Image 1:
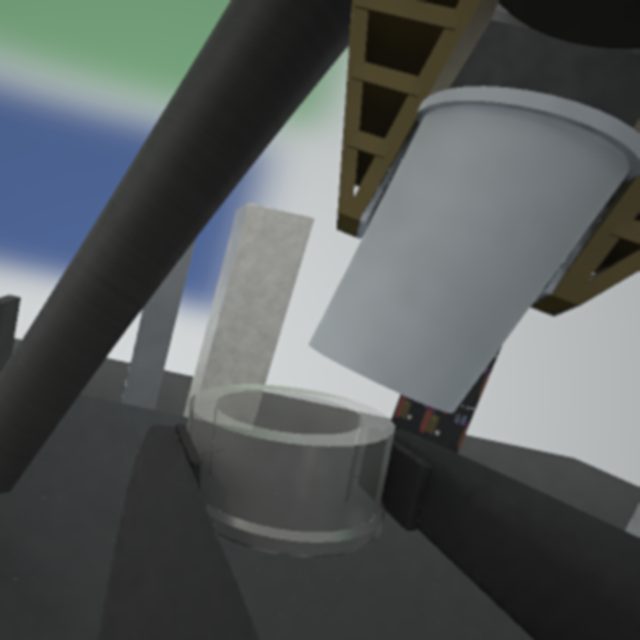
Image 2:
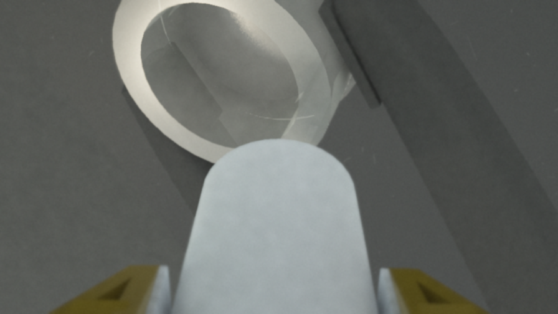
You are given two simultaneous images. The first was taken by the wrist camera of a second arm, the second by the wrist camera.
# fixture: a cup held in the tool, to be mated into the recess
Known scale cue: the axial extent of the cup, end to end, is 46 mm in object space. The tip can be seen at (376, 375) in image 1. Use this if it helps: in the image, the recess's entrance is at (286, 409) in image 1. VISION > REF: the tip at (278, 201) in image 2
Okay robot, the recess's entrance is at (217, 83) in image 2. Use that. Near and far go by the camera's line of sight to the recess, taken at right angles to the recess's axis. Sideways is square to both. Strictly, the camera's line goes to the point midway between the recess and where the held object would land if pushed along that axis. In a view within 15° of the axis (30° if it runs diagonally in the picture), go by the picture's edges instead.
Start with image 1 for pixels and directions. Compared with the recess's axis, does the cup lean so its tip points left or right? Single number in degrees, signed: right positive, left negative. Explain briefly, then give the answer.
Tip at (376, 375)
30 mm back along its center line: (466, 228)
If it were straight, that would be at (406, 215)
The difference has a component of 65.1 px right
At about 6.4 px/mm, that's 65.1 / 6.4 = 10.2 mm
Its back end leans asin(10.2 / 30) = 20° that way, so its tip points left
Answer: -20
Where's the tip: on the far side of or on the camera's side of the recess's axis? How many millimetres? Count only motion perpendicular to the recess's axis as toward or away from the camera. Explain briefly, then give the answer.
Image 1: tip at (376, 375), recess at (286, 409)
Image 2: tip at (278, 201), recess at (217, 83)
Let g be the gap along the axis, d the offset away from image 1's camera, and s the offset to the right in image 1
s ≈ 17.0 mm
In image 1 it looks 9.0 mm out along the axis: 0.96 g + 0.28 d - 0.02 s = 9.0
In image 2 it looks 10.4 mm out along the axis: 0.7 g - 0.55 d - 0.44 s = 10.4
Solving: g = 14.0 mm, d = -14.7 mm
Answer: camera's side, 14.7 mm
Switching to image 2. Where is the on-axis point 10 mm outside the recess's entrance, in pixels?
(194, 113)
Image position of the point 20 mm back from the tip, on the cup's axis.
(276, 286)
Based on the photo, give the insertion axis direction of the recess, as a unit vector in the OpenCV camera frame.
[0.35, -0.65, 0.68]
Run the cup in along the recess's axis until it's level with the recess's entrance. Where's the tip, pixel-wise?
(302, 153)
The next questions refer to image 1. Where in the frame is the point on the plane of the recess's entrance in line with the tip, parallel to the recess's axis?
(364, 441)
